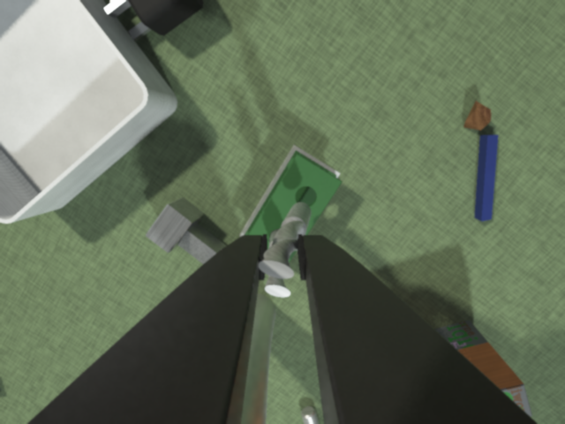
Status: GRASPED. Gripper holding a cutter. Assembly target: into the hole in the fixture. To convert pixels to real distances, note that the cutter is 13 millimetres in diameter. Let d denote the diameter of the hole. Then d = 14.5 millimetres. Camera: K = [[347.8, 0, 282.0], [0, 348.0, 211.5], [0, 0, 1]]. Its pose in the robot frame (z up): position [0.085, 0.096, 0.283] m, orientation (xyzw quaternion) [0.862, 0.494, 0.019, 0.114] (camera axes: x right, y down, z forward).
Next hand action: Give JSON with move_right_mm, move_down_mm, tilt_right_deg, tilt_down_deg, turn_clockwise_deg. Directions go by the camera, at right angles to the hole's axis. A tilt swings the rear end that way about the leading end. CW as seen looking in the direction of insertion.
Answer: {"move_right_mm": 4.1, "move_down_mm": -5.5, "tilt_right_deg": 8, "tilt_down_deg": 4, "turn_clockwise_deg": 0}
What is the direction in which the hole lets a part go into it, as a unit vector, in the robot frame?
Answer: [-0.08, -0.04, -1.00]
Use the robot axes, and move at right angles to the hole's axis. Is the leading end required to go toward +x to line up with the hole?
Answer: no
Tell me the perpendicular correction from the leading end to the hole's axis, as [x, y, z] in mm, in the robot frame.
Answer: [-2.6, 6.4, -0.1]
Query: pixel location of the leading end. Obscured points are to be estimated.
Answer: (301, 212)
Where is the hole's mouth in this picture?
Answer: (305, 196)
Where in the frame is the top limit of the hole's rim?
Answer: (306, 186)
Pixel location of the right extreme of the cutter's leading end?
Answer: (309, 212)
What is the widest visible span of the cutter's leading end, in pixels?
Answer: 17
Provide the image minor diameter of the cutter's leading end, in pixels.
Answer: 16
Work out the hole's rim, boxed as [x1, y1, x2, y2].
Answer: [295, 186, 316, 207]
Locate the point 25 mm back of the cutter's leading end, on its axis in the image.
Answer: (297, 221)
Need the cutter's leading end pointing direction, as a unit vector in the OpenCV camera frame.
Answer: [0.14, -0.20, 0.97]
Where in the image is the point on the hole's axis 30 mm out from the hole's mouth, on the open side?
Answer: (309, 208)
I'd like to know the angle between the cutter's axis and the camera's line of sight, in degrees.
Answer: 12
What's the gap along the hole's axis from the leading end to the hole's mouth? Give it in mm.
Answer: Can't tell exactly from nearly end-on: about 9 to 33 mm. A side view would help.
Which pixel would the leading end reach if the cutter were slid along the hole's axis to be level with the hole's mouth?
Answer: (299, 204)
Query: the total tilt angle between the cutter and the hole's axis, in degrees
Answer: 9
